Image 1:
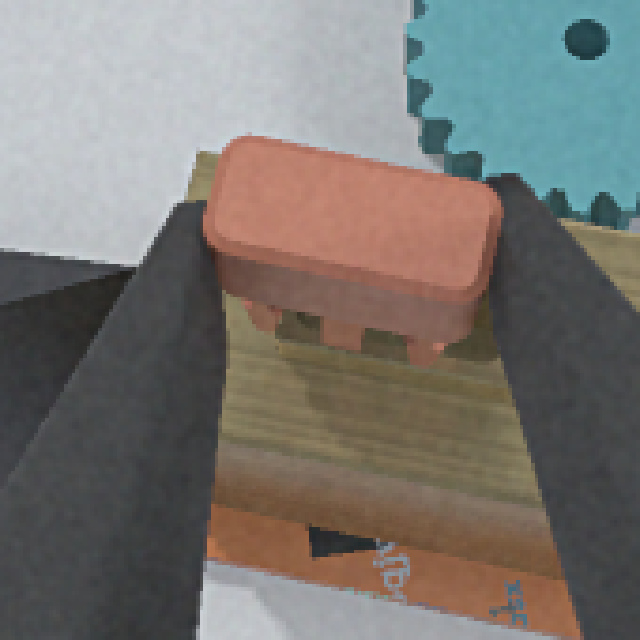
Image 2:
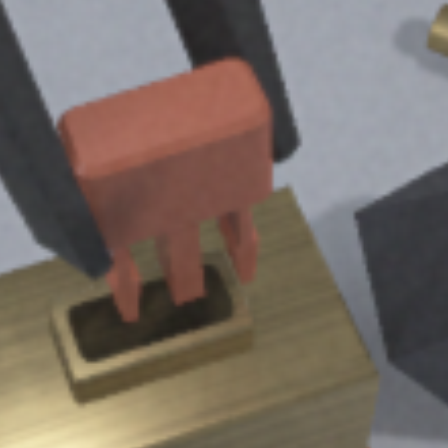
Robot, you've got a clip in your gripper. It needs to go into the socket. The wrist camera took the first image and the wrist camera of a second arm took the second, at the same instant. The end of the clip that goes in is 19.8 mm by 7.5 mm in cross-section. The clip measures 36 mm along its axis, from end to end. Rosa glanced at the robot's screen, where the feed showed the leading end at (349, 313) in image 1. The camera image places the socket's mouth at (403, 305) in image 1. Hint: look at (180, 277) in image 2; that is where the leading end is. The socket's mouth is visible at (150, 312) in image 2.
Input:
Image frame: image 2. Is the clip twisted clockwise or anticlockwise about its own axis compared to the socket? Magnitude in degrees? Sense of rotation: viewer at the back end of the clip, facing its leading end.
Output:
0.5 deg clockwise

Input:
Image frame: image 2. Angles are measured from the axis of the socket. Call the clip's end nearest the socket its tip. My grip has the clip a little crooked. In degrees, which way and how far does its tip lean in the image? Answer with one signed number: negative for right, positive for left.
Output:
-3.1°

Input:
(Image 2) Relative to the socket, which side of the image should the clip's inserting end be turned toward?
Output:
Left

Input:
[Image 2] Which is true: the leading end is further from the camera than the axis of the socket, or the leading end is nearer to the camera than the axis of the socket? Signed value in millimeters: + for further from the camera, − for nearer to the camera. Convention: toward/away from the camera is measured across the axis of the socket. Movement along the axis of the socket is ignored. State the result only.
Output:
4

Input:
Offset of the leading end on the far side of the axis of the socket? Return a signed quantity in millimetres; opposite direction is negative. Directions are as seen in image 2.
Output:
4

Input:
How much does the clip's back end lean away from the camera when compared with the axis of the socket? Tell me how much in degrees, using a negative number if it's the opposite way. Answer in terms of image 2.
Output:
1.4

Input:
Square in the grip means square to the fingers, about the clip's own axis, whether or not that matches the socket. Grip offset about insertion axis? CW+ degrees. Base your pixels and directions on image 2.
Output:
+17.3°

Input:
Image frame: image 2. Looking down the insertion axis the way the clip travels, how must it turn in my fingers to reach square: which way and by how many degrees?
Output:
Counterclockwise, 17.3 degrees
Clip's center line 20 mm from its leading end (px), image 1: (351, 264)
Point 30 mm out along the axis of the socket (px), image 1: (403, 209)
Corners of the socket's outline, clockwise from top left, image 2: (62, 308), (215, 260), (239, 316), (83, 366)
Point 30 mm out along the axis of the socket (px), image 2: (146, 186)
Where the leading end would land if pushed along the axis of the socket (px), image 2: (180, 285)
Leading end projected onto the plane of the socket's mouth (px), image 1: (350, 318)
